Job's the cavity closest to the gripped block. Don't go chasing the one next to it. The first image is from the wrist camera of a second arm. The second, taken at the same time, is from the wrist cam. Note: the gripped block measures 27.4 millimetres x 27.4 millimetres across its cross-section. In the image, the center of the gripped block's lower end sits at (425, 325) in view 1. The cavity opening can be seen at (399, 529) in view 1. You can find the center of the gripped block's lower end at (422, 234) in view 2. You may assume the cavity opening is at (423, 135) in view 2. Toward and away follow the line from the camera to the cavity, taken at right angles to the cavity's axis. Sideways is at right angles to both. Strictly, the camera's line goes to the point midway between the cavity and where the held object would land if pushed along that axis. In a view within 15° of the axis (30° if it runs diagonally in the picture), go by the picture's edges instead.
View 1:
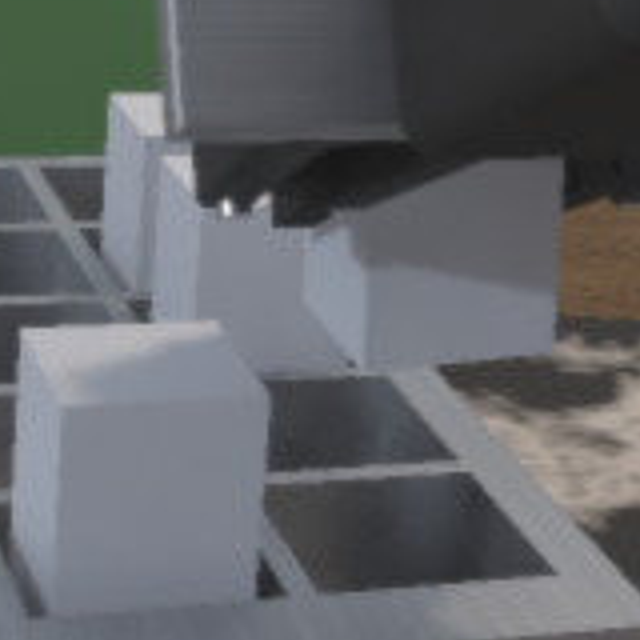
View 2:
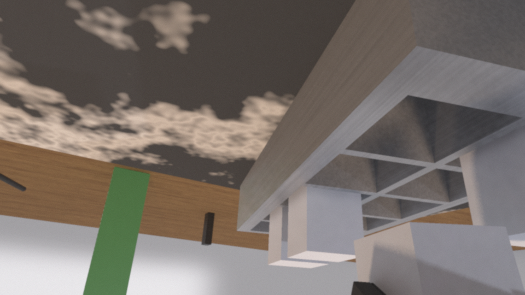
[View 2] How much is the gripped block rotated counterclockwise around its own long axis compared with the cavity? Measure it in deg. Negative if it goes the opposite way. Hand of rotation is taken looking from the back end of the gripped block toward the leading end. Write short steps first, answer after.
Across its leading end, its midline runs from (377, 232) to (464, 236)
Matched to the cavity, that would run from (377, 232) to (464, 236)
So it's rolled about 0°
Answer: 0

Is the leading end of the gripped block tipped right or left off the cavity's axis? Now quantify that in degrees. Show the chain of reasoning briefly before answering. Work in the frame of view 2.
Leading end at (422, 234)
10 mm back along its center line: (429, 272)
If it were straight, that would be at (427, 272)
The difference has a component of 2.1 px right
At about 4.16 px/mm, that's 2.1 / 4.16 = 0.5 mm
Its back end leans asin(0.5 / 10) = 3° that way, so its leading end points left
Answer: left, 3°

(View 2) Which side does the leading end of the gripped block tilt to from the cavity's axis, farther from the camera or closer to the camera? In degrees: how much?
closer, 2°
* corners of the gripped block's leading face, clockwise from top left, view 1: (303, 300), (481, 283), (553, 352), (363, 373)
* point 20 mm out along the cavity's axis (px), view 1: (411, 398)
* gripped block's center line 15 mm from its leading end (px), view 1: (429, 225)
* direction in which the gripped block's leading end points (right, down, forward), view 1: [-0.04, 0.95, 0.31]
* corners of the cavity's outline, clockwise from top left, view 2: (344, 149), (407, 94), (523, 117), (434, 163)
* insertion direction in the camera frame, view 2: [0.05, -0.91, 0.41]
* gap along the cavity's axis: 29.4 mm
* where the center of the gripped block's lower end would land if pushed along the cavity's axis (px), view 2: (409, 139)
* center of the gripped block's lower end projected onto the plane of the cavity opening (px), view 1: (406, 517)
